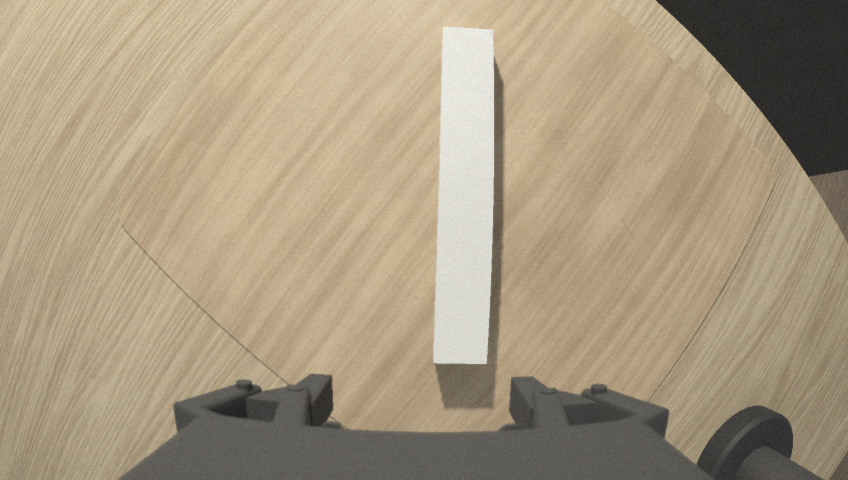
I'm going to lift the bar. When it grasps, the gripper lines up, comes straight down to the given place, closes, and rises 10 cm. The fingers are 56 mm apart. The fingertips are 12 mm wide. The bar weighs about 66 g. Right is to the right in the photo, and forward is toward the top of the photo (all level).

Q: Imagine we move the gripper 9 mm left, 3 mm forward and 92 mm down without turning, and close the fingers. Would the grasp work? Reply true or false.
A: false

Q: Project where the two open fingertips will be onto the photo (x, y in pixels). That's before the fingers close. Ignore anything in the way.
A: (351, 325) and (458, 327)

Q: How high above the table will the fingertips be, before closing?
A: 4 mm

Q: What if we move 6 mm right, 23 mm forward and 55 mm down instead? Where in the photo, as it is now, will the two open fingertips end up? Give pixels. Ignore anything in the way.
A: (371, 299) and (499, 300)

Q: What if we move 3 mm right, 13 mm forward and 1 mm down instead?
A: (340, 354) and (520, 355)
